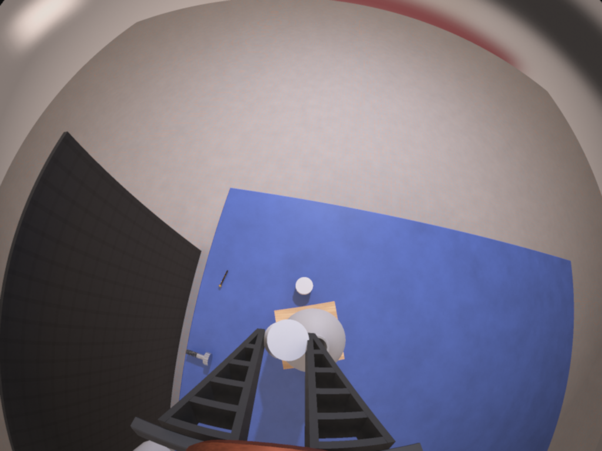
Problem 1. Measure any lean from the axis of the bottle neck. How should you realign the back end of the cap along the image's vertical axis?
Tilt it down

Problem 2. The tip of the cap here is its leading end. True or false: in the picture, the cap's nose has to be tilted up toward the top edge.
True

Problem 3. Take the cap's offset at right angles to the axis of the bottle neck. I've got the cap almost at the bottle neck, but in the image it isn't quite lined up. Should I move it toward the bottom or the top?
bottom

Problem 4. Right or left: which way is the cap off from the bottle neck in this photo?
It's off to the left.

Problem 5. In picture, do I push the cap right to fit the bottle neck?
Yes

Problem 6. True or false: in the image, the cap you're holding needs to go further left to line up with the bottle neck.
False

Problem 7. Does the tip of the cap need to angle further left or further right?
Further right

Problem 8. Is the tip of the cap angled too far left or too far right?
Too far left

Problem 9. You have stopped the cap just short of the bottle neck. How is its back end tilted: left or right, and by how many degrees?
Right, 16°
